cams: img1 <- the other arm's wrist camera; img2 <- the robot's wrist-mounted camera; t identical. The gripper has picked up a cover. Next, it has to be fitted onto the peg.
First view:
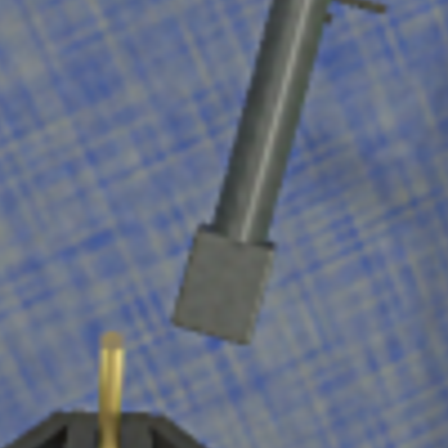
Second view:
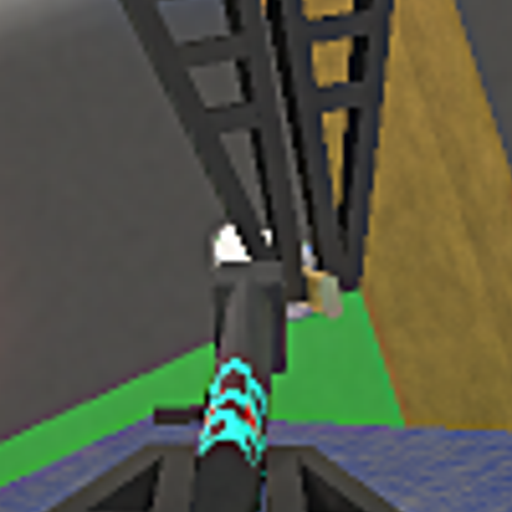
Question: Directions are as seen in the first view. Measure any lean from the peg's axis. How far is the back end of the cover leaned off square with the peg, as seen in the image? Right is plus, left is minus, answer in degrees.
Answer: 13°
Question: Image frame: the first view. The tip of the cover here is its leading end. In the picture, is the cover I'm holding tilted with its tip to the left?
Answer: Yes
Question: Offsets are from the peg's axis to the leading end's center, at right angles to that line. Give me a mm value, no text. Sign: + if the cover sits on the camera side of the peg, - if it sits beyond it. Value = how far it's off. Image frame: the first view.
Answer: 1.1
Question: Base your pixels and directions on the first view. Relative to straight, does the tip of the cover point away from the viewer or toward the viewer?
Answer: toward
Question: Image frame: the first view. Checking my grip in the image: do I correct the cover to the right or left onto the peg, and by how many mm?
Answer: Left, 10.2 mm
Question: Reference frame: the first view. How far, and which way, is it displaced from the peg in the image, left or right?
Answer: 10.2 mm right
